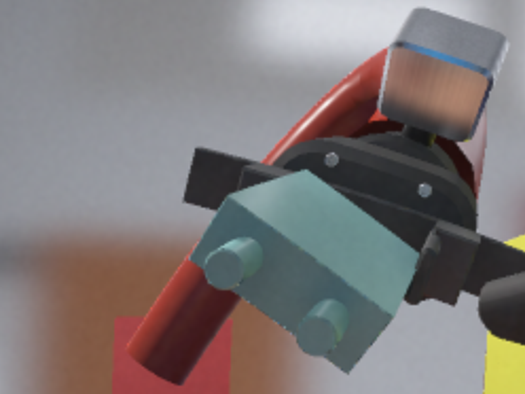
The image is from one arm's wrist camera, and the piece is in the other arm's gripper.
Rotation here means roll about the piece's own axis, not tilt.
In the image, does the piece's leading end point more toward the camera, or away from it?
Toward

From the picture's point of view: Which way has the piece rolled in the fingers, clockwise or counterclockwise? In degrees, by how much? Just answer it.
Clockwise, 19 degrees

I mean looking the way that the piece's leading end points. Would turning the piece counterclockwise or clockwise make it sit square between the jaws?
Clockwise
